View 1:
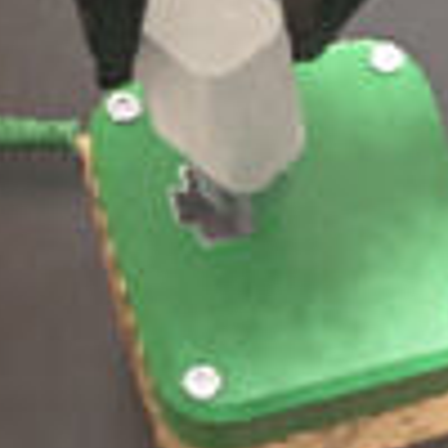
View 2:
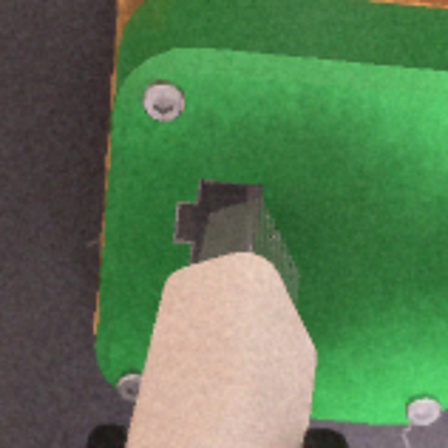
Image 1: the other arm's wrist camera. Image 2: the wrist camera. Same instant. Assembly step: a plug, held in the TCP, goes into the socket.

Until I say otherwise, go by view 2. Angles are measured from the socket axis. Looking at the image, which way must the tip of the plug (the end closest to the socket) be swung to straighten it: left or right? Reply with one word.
left
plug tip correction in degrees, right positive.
-7
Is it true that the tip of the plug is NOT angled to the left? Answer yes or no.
yes
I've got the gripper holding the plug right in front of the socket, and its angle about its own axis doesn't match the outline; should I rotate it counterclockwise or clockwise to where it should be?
Rotate it 30° clockwise.
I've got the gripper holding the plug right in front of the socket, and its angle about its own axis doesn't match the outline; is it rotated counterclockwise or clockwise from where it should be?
It's rotated 30° counterclockwise from where it should be.
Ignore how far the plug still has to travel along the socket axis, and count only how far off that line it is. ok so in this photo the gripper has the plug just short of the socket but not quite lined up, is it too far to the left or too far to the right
too far to the right
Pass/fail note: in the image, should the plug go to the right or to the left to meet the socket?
To the left
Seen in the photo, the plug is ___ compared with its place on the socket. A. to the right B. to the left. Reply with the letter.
A
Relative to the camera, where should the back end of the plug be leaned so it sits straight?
Away from the camera
